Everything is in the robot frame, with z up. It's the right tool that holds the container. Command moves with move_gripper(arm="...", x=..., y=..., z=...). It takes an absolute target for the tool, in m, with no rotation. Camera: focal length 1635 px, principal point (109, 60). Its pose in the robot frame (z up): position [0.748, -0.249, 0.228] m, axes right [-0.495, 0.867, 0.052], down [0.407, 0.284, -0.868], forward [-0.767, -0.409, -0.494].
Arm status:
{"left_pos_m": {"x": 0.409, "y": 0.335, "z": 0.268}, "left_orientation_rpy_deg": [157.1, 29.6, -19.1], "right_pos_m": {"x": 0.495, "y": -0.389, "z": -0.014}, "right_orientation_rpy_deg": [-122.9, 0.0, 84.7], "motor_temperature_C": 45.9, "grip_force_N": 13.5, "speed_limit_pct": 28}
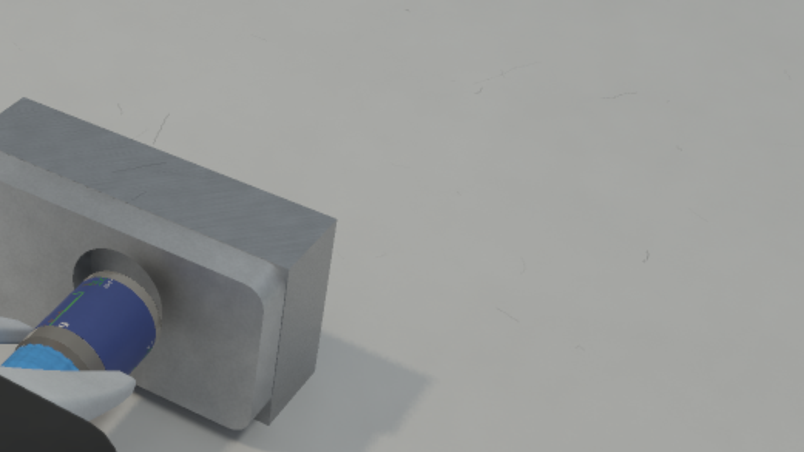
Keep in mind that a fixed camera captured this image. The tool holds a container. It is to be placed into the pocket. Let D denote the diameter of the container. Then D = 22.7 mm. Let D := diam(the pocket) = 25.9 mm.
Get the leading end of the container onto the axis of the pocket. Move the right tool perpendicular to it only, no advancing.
move_gripper(arm="right", x=0.495, y=-0.394, z=-0.016)
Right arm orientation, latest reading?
[-122.9, 0.0, 84.7]
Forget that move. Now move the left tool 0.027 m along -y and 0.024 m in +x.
move_gripper(arm="left", x=0.433, y=0.308, z=0.268)
